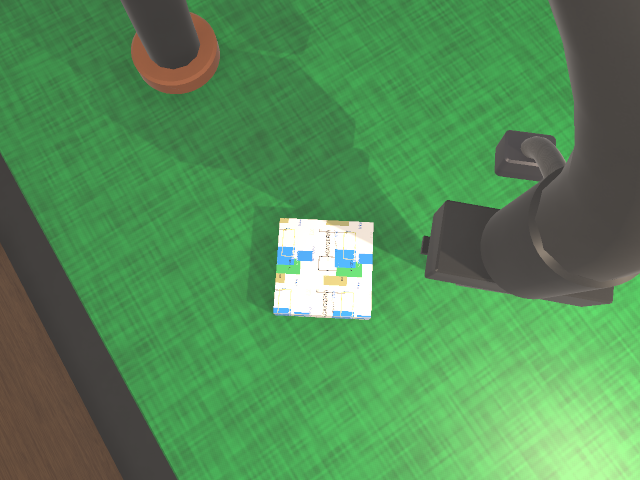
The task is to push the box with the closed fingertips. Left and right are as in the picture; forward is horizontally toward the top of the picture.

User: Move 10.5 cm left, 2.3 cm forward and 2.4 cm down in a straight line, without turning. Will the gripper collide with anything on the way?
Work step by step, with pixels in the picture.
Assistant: Path of the gripper's tip: (460, 278) to (343, 259)
Height above the table: 2.8 cm to 0.4 cm
After 7.6 cm, a finger hits the box at (371, 270).
Answer: Yes
